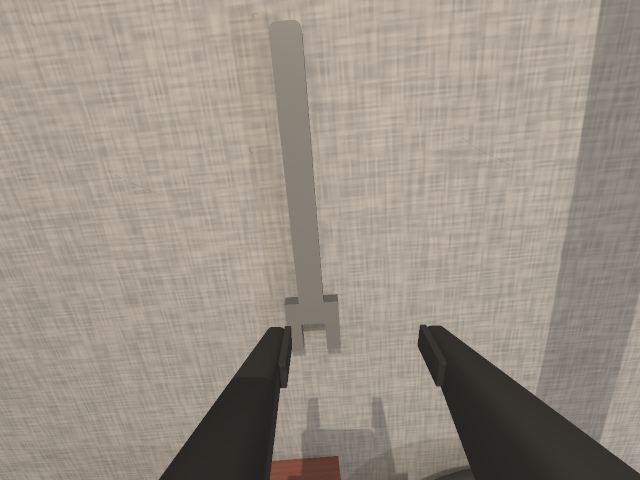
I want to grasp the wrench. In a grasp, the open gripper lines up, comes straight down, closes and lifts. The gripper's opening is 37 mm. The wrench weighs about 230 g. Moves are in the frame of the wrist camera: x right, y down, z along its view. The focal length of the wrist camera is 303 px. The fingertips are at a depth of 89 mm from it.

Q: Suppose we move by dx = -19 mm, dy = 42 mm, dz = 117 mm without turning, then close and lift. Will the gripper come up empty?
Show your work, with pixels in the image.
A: Open fingertips: (279, 342) and (334, 342)
Their height above the table: 3 mm
Way in: a finger hits the wrench at (336, 343).
Answer: Yes.

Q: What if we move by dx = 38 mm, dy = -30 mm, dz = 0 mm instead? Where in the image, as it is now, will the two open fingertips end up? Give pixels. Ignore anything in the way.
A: (421, 235) and (547, 233)

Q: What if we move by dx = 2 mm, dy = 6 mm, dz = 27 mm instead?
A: (302, 329) and (399, 328)

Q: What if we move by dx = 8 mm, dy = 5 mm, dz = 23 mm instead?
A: (319, 330) and (419, 329)
